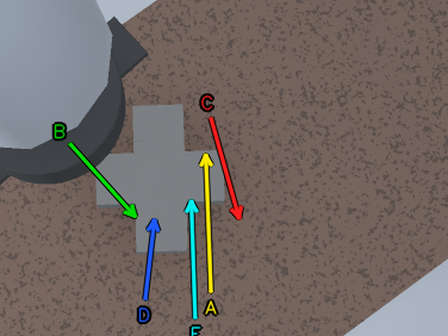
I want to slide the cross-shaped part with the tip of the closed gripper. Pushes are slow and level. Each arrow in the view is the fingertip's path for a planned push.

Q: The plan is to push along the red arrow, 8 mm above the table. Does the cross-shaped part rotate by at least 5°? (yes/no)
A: yes
